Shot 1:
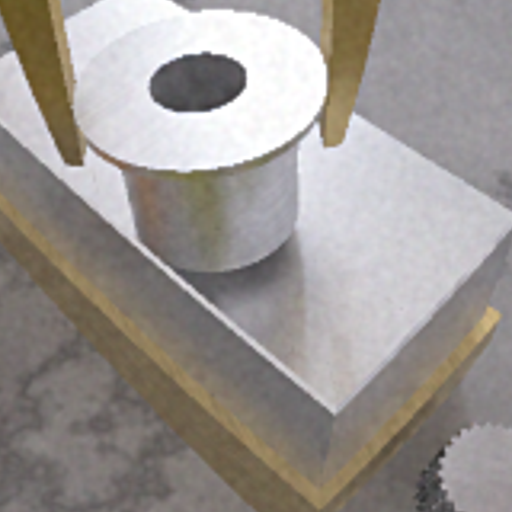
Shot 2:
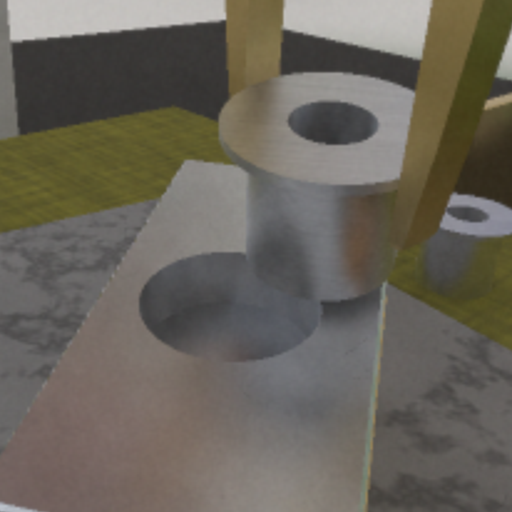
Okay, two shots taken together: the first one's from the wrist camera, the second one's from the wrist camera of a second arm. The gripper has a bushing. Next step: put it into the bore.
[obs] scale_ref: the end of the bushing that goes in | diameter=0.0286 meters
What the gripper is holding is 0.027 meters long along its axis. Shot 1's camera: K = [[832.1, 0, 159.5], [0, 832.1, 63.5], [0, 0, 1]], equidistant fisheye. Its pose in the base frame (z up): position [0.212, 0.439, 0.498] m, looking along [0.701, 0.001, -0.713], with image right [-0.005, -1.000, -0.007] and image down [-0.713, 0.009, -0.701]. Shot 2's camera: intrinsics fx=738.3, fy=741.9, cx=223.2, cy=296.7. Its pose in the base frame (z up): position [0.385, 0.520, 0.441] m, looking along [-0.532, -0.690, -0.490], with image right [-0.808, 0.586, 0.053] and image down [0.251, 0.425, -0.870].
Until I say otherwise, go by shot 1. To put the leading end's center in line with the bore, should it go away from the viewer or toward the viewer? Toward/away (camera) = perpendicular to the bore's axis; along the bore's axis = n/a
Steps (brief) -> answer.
Shot 1: leading end at (216,207), bore at (213,135)
Shot 2: leading end at (319,251), bore at (230,301)
Let g be the gap along the axis, d the offset away from shot 1's camera, and s the offset to the right in shot 1
s ≈ -0.3 mm
In shot 1 it looks -12.4 mm out along the axis: 0.7 g + 0.71 d = -12.4
In shot 2 it looks 10.2 mm out along the axis: 0.8 g - 0.36 d + 0.47 s = 10.2
Solving: g = 3.5 mm, d = -20.9 mm
Final answer: Away

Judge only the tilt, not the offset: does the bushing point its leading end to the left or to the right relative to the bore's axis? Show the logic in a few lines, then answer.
Leading end at (216,207)
20 mm back along its center line: (203,118)
If it were straight, that would be at (211,124)
The difference has a component of 7.2 px to the left
At about 6.47 px/mm, that's 7.2 / 6.47 = 1.1 mm
Its back end leans asin(1.1 / 20) = 3° that way, so its leading end points to the right
Final answer: Right

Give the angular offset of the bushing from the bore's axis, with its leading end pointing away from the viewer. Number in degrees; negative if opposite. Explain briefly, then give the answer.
Leading end at (216,207)
20 mm back along its center line: (203,118)
If it were straight, that would be at (211,124)
The difference has a component of 6.9 px away from the viewer
At about 4.52 px/mm, that's 6.9 / 4.52 = 1.5 mm
Its back end leans asin(1.5 / 20) = 4° that way, so its leading end points toward the viewer
Final answer: -4
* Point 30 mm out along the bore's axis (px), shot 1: (205,10)
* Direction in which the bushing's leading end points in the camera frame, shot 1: [0.14, 0.80, 0.58]
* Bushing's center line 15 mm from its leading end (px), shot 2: (326,184)
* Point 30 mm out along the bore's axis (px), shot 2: (236,148)
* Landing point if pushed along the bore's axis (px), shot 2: (317,267)
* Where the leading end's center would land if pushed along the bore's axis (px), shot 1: (216,220)
